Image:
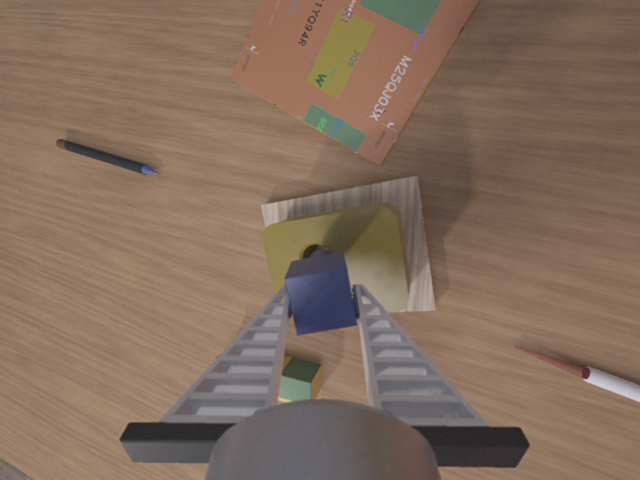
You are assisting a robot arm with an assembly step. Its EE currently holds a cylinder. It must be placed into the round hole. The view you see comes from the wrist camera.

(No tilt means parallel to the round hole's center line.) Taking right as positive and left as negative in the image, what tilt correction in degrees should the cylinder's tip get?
18°

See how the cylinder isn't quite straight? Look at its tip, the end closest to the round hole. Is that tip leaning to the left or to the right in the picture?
Left

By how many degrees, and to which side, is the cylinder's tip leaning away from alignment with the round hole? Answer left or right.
18 degrees, left

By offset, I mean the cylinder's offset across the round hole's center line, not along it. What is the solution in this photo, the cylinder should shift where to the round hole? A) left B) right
A
